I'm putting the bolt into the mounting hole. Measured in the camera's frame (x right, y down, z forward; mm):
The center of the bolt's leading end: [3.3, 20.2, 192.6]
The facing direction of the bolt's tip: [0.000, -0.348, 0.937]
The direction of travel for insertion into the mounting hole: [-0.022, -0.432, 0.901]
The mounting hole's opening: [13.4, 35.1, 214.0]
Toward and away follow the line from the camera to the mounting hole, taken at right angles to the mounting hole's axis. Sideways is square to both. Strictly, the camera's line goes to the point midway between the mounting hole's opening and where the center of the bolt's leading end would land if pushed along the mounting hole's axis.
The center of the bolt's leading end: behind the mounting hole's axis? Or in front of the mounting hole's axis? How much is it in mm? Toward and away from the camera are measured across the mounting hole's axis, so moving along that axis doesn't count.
in front, 23.7 mm
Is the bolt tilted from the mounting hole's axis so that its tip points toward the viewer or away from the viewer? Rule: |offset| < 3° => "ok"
away
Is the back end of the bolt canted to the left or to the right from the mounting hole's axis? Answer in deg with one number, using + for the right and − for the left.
-1
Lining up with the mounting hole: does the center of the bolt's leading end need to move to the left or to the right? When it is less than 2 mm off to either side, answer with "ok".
right
